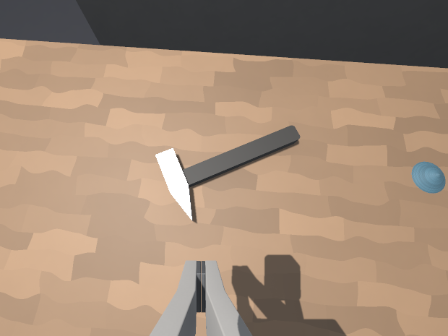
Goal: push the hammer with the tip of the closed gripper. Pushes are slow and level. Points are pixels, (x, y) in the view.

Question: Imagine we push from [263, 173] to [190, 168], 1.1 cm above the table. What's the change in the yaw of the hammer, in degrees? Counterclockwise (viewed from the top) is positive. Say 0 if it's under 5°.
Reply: 46
